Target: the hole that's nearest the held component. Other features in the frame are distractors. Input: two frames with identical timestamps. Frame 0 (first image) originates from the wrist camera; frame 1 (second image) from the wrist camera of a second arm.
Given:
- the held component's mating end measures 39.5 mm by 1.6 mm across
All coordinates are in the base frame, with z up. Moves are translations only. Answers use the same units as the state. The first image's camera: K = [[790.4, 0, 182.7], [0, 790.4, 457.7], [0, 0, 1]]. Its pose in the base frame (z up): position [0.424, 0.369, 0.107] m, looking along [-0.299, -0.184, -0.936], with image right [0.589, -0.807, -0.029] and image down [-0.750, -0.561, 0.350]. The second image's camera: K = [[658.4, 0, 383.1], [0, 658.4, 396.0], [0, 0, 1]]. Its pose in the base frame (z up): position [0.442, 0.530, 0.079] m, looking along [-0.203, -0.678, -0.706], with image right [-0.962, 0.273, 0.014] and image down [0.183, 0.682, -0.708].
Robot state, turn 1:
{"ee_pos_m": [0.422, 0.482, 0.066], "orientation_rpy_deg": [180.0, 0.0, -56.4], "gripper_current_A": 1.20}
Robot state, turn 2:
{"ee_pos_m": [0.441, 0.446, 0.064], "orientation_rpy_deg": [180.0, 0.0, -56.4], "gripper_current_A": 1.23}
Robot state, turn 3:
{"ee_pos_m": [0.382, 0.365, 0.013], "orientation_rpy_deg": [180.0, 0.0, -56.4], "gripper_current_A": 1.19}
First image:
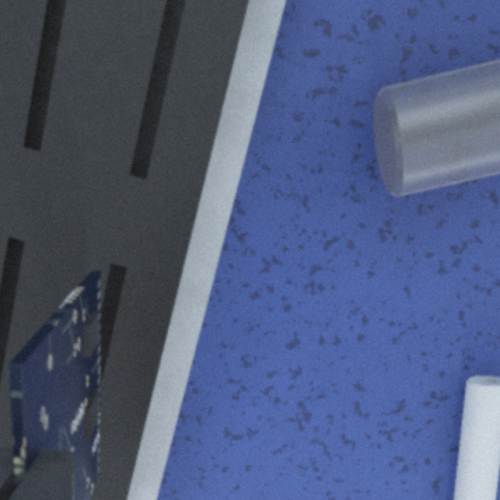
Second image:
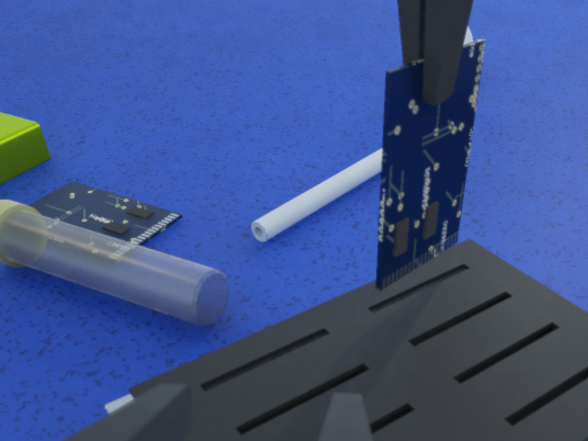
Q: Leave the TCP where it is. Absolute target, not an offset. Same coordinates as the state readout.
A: [0.382, 0.365, 0.013]

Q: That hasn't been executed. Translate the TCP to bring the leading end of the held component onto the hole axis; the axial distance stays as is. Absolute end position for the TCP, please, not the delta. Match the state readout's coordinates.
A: [0.381, 0.366, 0.013]

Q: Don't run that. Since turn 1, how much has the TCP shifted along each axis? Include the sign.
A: [-0.040, -0.117, -0.053]

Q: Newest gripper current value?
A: 1.19 A
